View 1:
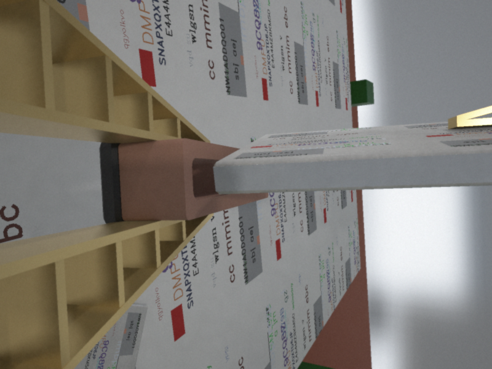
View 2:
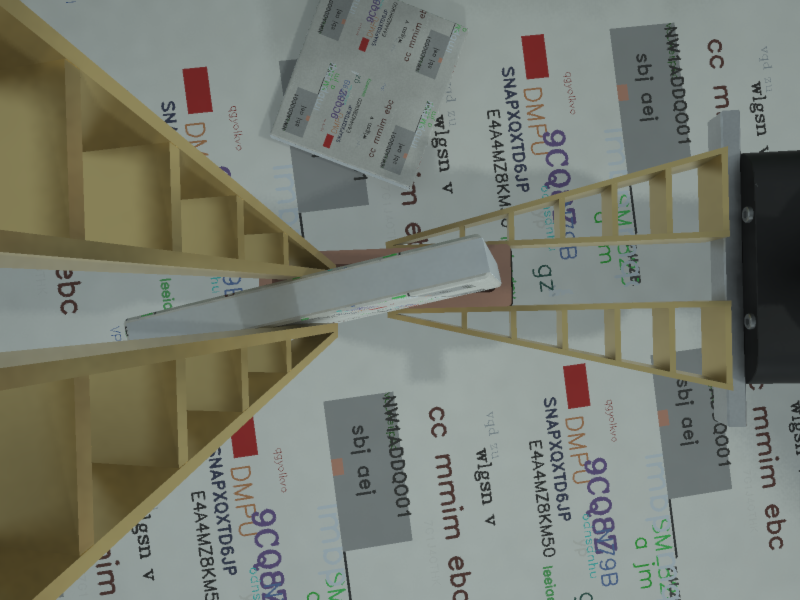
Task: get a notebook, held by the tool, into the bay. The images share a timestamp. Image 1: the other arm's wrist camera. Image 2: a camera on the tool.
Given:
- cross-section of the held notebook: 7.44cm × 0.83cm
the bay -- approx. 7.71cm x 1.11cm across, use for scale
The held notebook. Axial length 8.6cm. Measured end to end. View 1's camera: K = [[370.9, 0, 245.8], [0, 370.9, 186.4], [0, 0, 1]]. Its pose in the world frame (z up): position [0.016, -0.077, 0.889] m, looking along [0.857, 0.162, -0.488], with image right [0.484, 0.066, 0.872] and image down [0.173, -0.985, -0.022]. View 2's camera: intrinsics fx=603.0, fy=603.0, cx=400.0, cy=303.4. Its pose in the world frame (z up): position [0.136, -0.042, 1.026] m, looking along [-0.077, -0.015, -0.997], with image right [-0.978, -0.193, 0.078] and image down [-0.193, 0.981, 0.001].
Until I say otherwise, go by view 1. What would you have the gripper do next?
Tilt the notebook's tail end 3° closer to the camera, pivoting on its leading end. Turn it 11° clockwise, as seen from its tail end. Move the notebook 7.0 mm down in the image and 2.7 mm farther from the camera. Then guide it straight in.
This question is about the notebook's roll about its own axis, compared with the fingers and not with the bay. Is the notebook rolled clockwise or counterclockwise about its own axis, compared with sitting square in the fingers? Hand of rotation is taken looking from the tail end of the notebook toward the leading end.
counterclockwise
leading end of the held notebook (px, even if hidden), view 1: (247, 156)
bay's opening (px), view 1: (238, 176)
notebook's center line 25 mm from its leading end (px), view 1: (320, 152)
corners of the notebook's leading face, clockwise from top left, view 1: (213, 165), (265, 135), (266, 151), (216, 192)
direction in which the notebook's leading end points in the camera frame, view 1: [-0.97, 0.04, 0.24]
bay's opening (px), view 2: (381, 279)
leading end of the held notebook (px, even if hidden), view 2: (388, 299)
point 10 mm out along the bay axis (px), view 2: (376, 278)
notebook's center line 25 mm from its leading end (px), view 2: (370, 299)
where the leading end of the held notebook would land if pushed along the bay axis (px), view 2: (390, 299)
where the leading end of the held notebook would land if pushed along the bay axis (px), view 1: (235, 157)
